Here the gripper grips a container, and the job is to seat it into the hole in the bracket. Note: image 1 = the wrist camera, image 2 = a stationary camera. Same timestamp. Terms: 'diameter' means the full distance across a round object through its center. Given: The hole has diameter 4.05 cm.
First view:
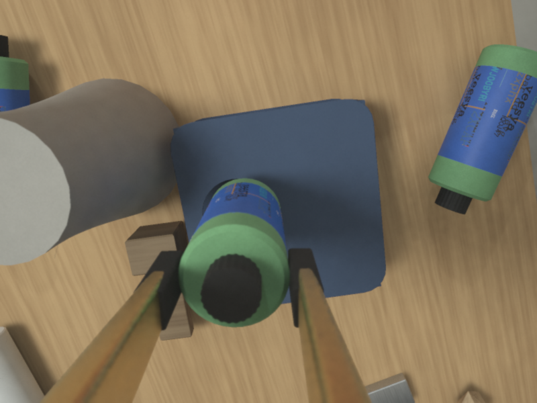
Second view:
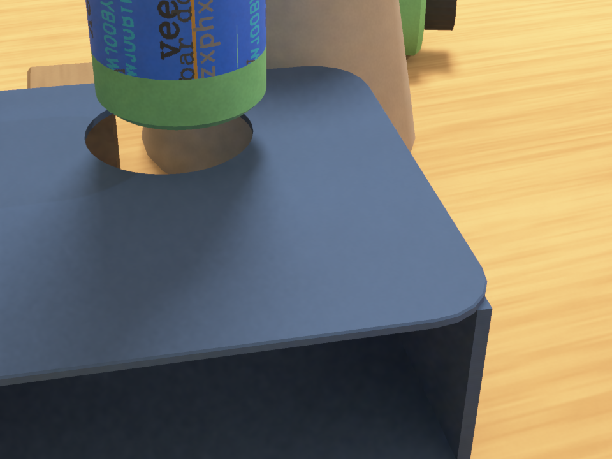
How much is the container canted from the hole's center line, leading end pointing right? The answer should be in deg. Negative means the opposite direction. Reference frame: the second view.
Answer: 0.0
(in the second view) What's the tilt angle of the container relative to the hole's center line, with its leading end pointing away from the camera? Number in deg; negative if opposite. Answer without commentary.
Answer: 0.0
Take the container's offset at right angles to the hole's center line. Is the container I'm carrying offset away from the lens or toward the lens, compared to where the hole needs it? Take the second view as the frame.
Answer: It's offset toward the lens.
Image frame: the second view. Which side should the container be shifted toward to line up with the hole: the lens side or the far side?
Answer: the far side
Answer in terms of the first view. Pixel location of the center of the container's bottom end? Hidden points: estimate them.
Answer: [245, 212]
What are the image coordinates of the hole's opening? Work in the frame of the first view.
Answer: [237, 213]
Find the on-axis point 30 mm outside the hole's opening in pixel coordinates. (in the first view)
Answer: [233, 229]
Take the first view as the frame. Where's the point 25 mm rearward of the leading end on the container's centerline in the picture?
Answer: [242, 226]
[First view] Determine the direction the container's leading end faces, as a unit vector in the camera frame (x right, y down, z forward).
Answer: [-0.01, -0.24, 0.97]
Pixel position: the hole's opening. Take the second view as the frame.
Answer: [169, 131]
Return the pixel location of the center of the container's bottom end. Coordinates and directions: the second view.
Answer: [182, 94]
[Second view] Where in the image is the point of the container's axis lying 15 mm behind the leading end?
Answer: [178, 33]
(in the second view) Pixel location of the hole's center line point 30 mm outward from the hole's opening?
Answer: [161, 14]
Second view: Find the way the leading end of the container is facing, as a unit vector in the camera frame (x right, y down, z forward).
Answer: [-0.02, 0.83, 0.56]
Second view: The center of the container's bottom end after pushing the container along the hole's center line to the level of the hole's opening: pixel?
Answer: [184, 141]
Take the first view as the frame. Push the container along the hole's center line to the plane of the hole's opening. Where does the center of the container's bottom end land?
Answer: [246, 206]
